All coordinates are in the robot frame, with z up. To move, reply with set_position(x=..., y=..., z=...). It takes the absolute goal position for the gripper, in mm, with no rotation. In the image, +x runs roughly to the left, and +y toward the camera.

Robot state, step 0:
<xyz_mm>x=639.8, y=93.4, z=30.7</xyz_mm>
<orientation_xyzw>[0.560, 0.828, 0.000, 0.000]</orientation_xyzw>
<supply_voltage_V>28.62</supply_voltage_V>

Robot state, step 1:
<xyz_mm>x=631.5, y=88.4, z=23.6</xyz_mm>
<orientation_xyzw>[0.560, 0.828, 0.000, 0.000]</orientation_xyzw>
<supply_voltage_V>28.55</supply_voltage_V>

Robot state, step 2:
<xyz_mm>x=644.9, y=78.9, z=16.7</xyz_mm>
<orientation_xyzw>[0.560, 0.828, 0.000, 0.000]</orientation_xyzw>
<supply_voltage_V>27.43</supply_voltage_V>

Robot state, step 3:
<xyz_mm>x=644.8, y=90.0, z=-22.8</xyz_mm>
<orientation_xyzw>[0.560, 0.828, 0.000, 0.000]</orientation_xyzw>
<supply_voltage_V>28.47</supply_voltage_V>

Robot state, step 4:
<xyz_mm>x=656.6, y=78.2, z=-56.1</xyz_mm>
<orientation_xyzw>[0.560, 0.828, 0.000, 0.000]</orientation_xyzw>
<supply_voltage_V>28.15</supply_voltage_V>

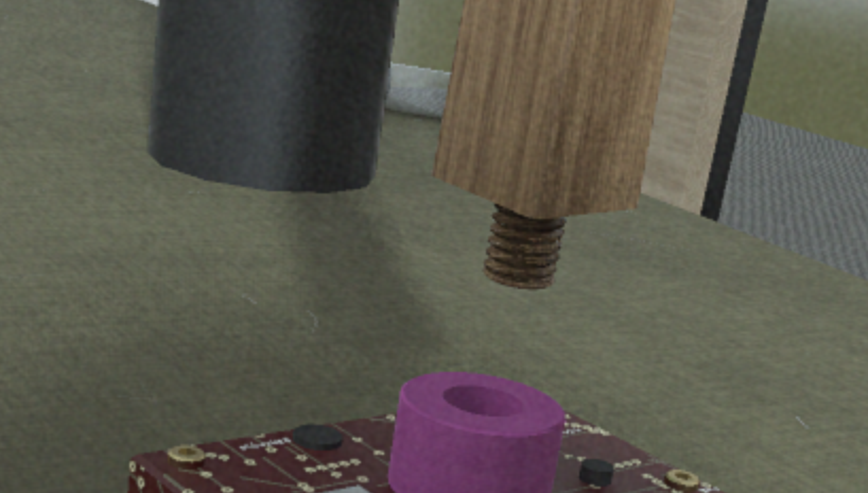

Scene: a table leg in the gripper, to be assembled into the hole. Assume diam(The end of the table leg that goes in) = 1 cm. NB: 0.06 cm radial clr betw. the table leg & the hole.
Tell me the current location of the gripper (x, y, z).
x=656.6, y=78.2, z=-56.1
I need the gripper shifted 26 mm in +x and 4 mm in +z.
set_position(x=682.6, y=78.2, z=-52.1)
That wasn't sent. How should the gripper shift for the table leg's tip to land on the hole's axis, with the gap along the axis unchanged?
set_position(x=659.0, y=82.3, z=-56.1)
